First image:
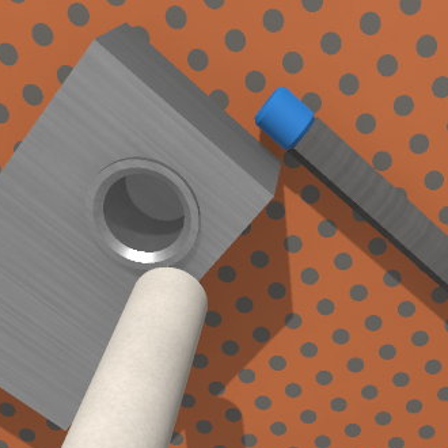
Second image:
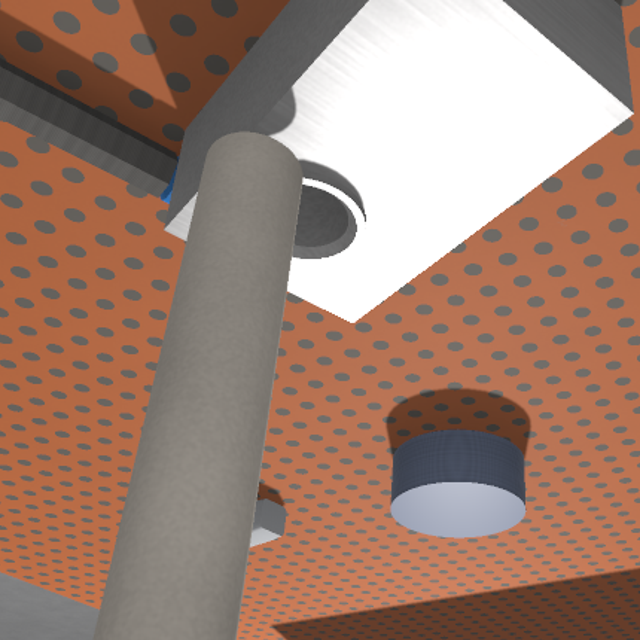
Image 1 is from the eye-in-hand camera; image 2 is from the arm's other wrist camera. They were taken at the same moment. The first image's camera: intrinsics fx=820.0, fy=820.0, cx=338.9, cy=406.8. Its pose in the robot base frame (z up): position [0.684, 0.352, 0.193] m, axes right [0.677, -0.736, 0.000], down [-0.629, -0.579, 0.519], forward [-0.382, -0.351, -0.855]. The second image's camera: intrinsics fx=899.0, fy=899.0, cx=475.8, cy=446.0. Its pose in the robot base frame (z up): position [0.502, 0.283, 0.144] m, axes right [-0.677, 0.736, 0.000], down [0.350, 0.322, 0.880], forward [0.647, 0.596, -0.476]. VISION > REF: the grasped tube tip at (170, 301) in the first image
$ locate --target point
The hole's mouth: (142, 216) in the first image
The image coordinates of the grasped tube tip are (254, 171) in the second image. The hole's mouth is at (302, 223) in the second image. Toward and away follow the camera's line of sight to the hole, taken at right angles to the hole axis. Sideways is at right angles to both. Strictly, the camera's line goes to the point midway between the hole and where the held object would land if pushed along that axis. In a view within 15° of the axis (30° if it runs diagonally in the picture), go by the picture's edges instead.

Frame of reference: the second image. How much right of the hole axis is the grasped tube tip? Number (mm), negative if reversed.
-9.2
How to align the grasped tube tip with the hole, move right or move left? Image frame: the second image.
Right
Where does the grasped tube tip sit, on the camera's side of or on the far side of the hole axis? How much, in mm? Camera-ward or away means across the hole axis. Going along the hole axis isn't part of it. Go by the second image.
Camera's side, 15.0 mm
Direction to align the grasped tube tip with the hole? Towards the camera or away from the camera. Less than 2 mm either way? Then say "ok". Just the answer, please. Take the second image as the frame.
Away
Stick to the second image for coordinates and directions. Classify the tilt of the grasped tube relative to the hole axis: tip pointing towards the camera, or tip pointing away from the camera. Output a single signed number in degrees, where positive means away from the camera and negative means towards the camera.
4.1
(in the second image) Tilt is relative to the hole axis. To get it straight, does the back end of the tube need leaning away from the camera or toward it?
Away from the camera
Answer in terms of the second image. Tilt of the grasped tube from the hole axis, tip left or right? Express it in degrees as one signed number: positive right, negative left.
0.9
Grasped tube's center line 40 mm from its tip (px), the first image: (130, 411)
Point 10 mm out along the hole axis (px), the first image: (131, 233)
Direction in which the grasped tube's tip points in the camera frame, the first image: [0.00, -0.58, 0.81]
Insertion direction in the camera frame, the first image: [0.00, -0.52, 0.86]
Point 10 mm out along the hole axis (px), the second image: (297, 266)
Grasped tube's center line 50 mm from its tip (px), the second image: (207, 420)
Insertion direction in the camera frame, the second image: [0.00, -0.88, 0.48]
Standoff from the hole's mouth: 4.1 mm
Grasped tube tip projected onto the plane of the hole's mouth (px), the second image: (257, 153)
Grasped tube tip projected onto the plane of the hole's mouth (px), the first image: (173, 293)
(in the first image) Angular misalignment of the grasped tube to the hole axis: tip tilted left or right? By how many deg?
Left, 2.0°
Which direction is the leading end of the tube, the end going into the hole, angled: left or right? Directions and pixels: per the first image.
left
